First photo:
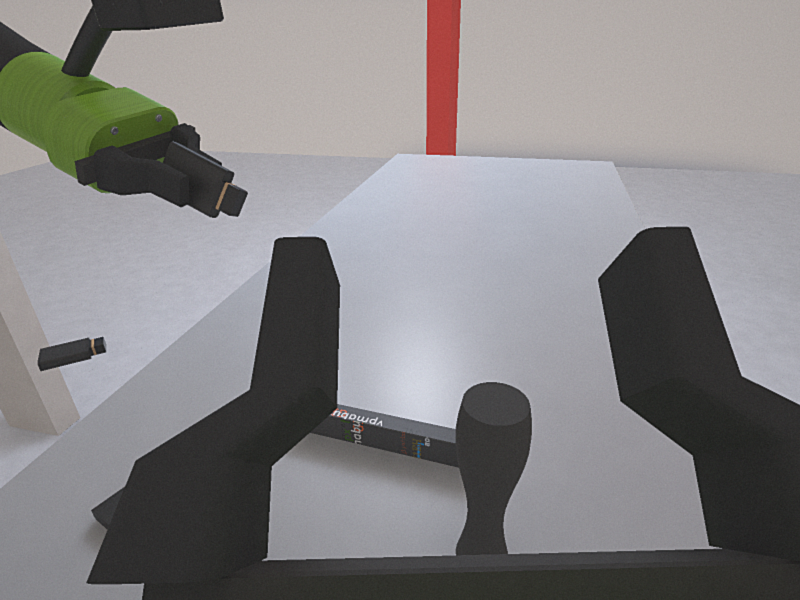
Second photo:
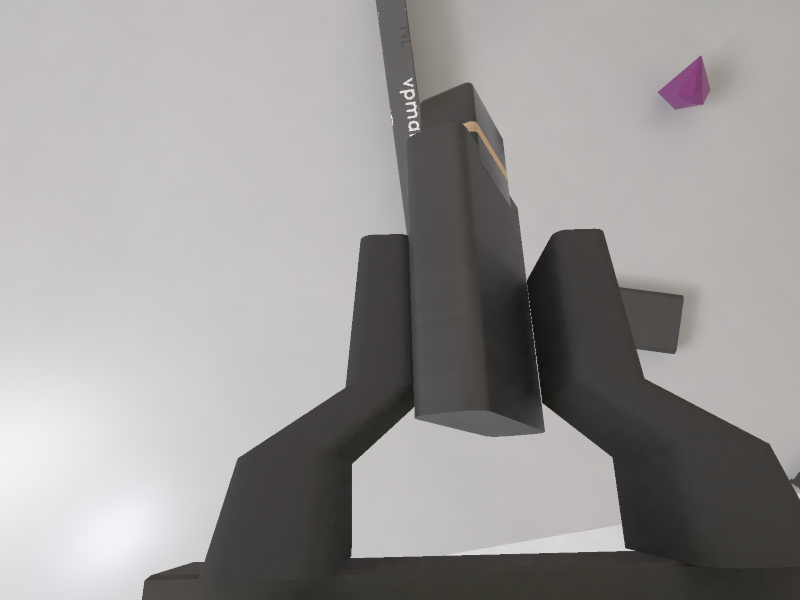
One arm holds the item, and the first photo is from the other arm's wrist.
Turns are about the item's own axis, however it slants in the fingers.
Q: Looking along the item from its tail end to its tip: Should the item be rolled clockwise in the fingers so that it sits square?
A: yes
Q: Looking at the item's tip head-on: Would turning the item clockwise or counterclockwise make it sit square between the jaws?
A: counterclockwise
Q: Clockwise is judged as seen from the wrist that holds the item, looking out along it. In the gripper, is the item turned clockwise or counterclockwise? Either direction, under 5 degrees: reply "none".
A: counterclockwise
